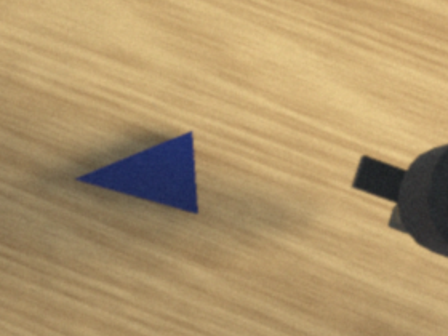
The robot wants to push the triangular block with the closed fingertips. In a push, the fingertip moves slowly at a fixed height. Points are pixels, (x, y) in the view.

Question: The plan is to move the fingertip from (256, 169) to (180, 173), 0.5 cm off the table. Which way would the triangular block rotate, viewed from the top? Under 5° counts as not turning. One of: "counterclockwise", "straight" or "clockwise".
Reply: straight
